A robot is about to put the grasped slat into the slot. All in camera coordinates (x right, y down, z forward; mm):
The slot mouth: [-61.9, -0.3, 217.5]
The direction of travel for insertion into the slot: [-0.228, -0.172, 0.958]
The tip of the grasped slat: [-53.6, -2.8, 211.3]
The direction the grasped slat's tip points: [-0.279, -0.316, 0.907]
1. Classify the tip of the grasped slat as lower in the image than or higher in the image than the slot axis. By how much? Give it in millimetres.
higher, 3.5 mm

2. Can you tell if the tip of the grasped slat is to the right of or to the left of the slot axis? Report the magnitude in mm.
right, 6.8 mm

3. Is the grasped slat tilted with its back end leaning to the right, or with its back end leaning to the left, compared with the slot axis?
right

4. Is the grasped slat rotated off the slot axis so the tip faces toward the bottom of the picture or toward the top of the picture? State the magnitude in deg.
up, 9°
